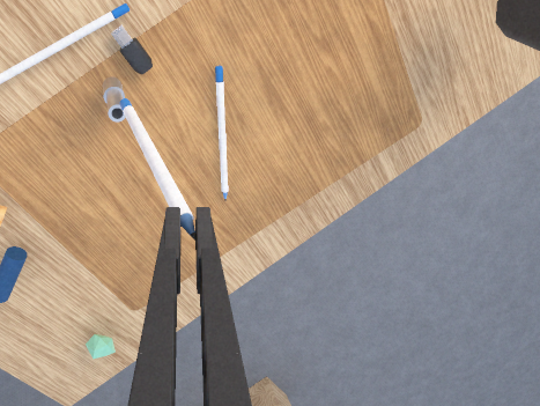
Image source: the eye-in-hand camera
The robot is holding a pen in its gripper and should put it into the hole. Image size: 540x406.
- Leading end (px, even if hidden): (124, 102)
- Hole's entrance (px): (117, 113)
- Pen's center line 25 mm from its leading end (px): (131, 116)
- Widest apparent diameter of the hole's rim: 12 px
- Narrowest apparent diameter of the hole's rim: 11 px
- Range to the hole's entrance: 29.5 cm
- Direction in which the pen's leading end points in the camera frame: [-0.32, -0.47, 0.83]
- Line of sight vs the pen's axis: 23°
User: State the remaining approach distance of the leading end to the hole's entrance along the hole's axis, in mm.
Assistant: Unclear at this size: probably 0 to 19 mm. A closer look would help.
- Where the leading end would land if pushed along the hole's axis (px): (123, 98)
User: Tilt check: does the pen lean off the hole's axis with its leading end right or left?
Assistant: Left
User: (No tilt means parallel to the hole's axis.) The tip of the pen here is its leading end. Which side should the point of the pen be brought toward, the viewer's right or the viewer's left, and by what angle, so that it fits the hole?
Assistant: The viewer's right, 5°
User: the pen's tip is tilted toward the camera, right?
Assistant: yes
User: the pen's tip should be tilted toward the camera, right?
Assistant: no
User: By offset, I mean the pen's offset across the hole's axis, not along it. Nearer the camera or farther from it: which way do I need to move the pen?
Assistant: Farther from it.
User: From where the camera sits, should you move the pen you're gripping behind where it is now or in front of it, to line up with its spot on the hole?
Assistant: Behind
